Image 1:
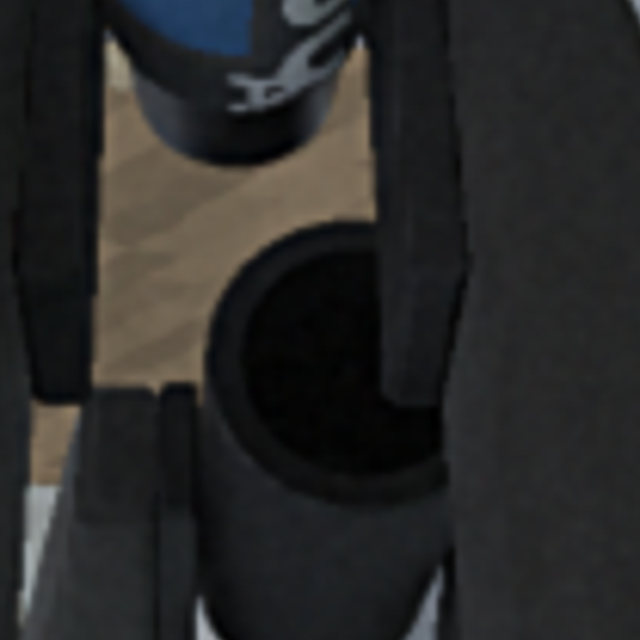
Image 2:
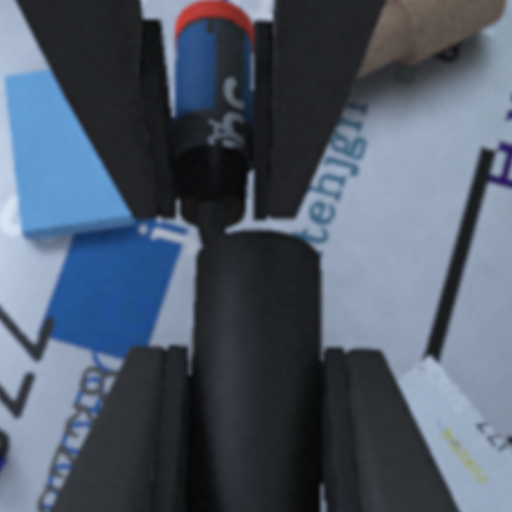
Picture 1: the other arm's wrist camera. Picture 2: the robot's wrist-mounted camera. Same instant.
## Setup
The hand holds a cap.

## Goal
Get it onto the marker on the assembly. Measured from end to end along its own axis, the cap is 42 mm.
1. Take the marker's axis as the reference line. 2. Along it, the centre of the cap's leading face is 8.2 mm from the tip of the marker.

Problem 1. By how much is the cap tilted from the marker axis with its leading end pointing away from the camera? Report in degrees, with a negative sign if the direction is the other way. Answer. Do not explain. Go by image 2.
1
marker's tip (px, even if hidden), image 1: (234, 123)
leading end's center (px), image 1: (360, 359)
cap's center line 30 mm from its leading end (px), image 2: (254, 482)
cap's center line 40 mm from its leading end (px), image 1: (311, 562)
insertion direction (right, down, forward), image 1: [0.02, -0.51, -0.86]
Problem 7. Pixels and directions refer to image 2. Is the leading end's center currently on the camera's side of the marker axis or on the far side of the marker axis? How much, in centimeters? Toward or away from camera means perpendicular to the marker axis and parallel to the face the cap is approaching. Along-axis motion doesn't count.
camera's side, 1.00 cm
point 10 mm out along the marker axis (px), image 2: (210, 305)
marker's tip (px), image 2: (211, 243)
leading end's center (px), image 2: (258, 261)
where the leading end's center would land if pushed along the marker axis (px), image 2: (258, 206)
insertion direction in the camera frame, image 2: [0.00, -0.97, 0.24]
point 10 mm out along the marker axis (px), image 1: (232, 204)
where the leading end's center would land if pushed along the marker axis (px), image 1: (371, 300)
